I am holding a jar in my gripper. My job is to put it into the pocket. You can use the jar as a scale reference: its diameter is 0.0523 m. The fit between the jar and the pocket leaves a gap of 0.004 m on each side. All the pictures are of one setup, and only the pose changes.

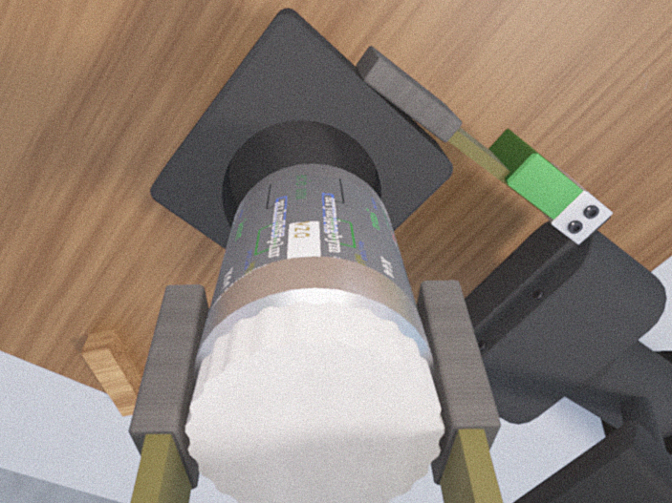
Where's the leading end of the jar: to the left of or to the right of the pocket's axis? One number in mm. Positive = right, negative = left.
3.5
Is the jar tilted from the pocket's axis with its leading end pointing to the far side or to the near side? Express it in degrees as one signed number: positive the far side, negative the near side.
0
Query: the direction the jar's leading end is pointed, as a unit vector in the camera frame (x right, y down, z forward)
[-0.01, -0.51, 0.86]

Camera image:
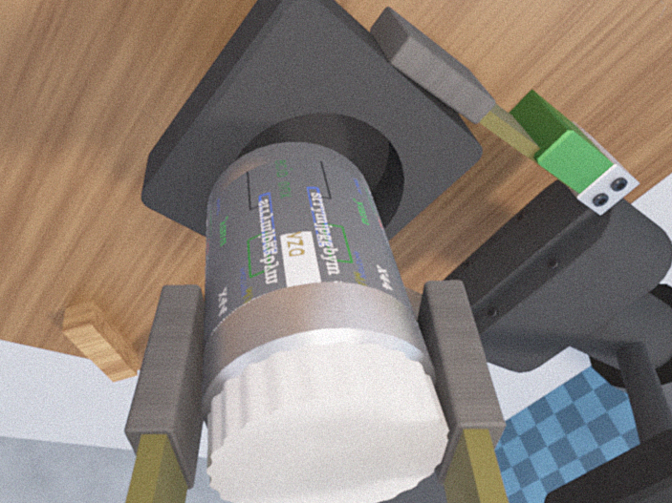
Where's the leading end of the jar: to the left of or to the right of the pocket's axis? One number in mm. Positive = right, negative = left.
-9.5
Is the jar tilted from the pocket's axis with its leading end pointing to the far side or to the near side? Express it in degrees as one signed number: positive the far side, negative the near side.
0
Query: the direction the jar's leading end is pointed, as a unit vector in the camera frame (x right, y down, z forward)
[-0.13, -0.68, 0.72]

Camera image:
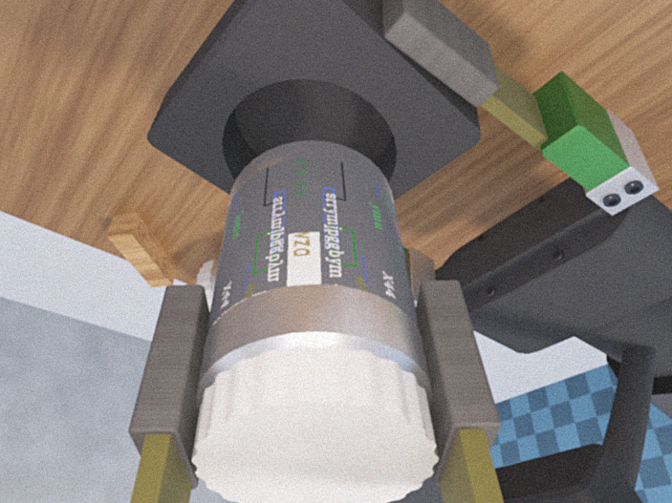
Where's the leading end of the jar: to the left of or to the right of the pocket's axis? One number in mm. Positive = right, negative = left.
3.4
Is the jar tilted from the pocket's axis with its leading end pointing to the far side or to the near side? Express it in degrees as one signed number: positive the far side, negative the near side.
8
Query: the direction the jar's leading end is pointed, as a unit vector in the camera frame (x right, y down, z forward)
[-0.01, -0.69, 0.72]
